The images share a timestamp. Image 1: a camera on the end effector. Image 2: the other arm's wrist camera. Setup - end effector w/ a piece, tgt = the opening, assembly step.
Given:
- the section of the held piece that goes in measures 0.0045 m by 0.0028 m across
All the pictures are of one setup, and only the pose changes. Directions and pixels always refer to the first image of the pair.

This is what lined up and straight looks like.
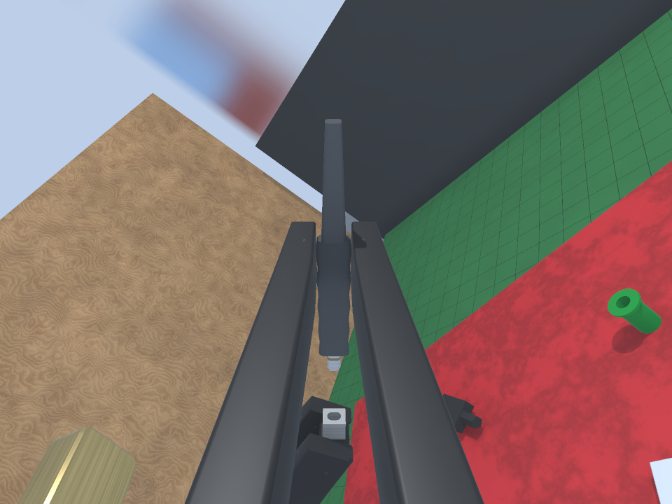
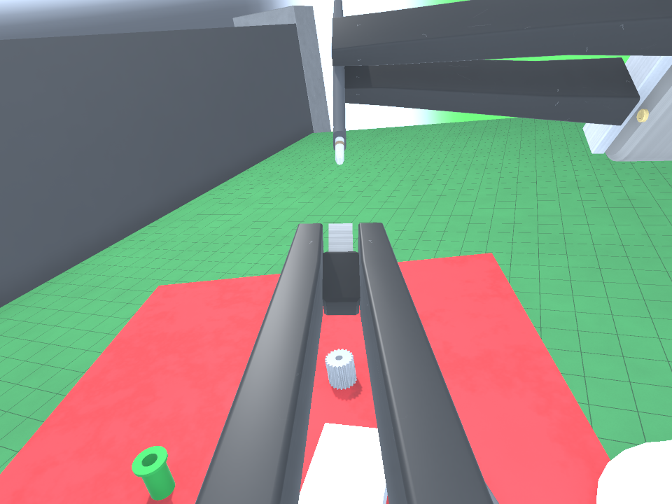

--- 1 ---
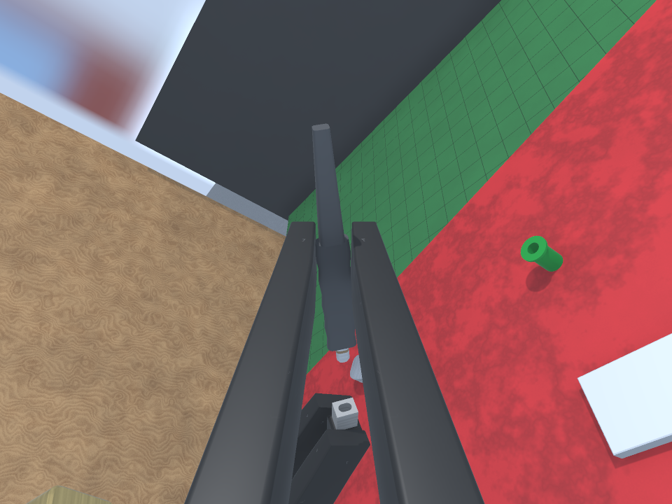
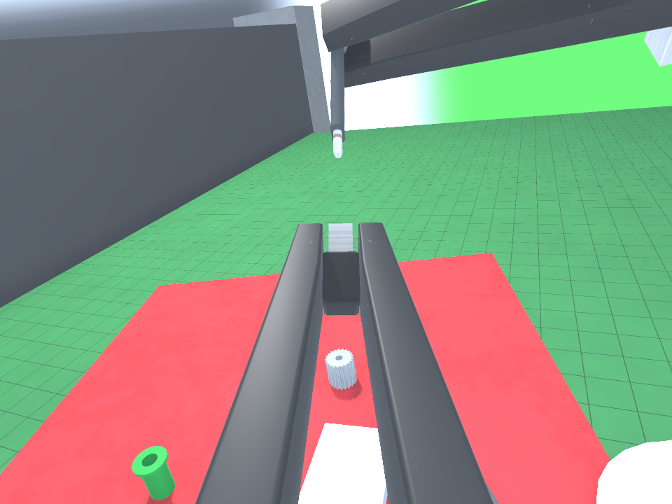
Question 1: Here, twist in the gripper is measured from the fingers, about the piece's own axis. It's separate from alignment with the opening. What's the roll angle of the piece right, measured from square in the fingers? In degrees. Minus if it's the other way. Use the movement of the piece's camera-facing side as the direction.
11
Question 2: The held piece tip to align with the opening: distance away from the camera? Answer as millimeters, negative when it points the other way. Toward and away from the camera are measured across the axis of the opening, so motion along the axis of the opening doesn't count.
-0.2
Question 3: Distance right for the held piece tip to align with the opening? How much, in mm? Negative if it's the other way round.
1.4
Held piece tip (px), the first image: (343,359)
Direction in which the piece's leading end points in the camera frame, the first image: [0.07, 0.78, 0.63]
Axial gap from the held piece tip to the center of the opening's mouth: 27.4 mm

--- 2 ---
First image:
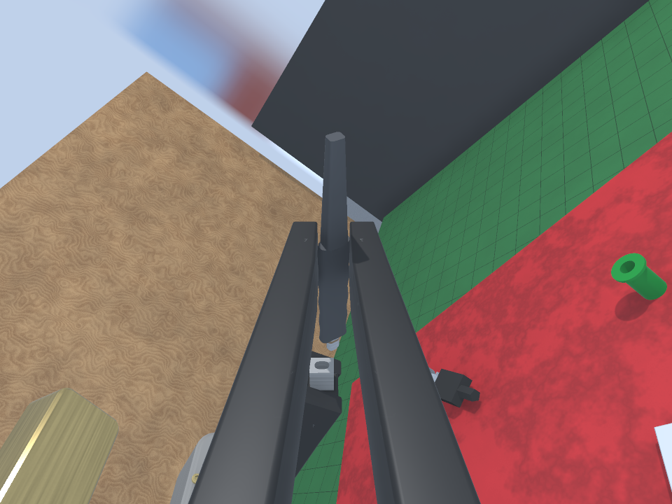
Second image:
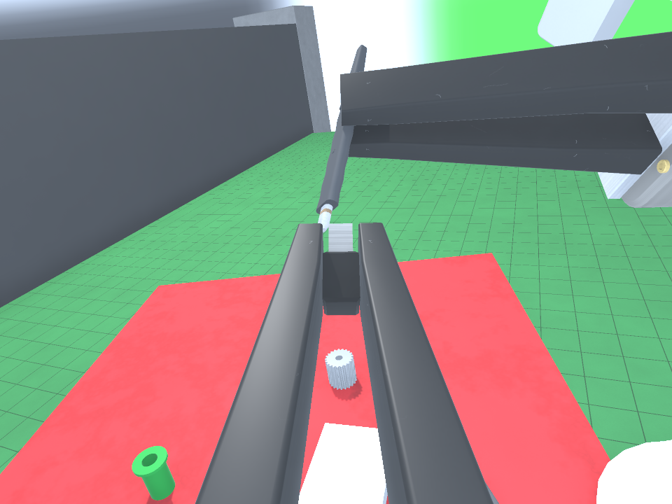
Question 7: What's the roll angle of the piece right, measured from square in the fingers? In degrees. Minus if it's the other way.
30
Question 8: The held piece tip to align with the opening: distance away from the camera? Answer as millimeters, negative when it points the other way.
-5.5
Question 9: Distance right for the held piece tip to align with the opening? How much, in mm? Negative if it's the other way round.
-3.9
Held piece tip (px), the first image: (332,347)
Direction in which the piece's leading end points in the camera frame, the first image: [-0.01, 0.70, 0.71]
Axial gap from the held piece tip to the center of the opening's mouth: 2.6 mm
